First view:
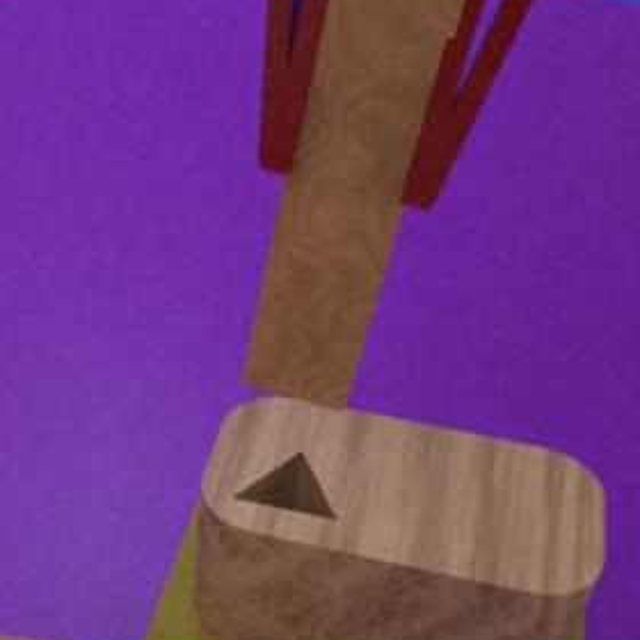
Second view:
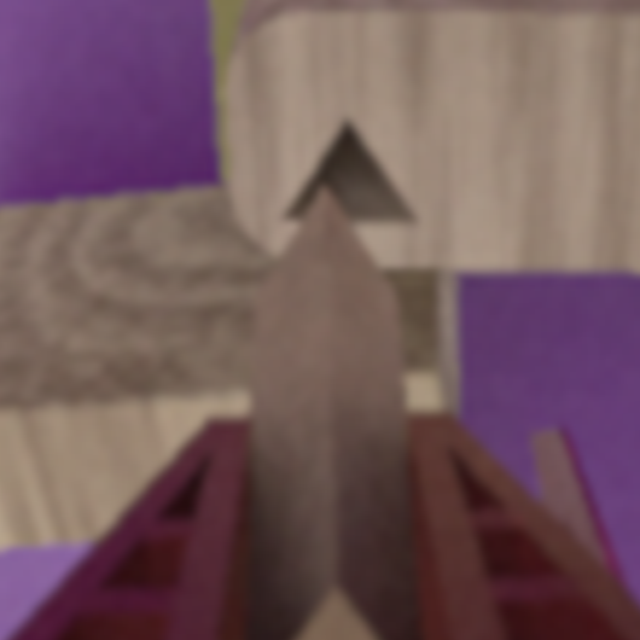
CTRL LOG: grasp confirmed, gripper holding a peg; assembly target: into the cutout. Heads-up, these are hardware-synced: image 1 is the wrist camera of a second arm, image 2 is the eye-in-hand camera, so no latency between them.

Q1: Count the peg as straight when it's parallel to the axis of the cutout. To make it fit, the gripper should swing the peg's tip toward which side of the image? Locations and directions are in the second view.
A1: Right
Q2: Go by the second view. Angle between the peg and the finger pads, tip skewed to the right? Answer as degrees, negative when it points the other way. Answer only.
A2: 0
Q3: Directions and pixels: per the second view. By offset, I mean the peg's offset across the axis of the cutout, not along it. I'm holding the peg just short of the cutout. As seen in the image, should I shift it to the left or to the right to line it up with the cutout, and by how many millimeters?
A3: To the right, 1.7 mm
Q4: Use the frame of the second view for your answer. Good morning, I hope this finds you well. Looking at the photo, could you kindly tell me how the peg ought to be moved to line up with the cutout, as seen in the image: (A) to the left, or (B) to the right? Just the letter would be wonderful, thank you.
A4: B
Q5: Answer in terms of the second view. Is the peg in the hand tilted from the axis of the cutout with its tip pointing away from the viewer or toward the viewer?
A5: Away
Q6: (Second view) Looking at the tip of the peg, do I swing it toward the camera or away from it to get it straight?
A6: Toward
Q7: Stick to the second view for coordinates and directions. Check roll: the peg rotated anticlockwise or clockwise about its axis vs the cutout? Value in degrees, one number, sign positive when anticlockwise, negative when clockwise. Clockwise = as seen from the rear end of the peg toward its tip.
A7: -1
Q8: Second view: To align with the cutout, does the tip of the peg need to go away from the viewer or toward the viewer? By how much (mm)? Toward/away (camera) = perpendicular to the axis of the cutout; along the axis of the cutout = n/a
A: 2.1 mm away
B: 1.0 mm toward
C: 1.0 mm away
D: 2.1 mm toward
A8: A
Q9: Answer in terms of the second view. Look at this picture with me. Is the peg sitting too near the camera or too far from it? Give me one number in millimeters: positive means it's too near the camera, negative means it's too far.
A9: +2.1 mm
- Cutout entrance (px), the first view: [290, 488]
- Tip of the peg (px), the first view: [297, 382]
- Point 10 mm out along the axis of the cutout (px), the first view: [298, 434]
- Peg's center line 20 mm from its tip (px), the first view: [333, 242]
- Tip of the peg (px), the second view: [325, 258]
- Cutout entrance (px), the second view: [349, 188]
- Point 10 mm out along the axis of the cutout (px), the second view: [344, 240]
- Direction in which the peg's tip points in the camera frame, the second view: [-0.03, -0.39, 0.92]
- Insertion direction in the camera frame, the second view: [0.05, -0.47, 0.88]
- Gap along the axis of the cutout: 16.7 mm
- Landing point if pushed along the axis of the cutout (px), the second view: [335, 169]
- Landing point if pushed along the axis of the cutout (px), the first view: [283, 476]
